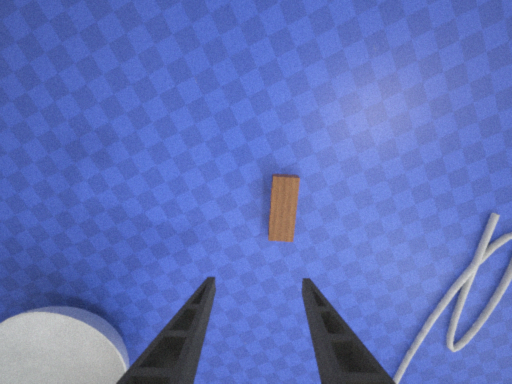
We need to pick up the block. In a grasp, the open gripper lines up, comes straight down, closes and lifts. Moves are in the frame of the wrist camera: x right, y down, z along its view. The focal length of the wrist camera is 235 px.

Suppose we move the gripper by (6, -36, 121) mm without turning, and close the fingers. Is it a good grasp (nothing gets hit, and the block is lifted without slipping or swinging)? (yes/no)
no
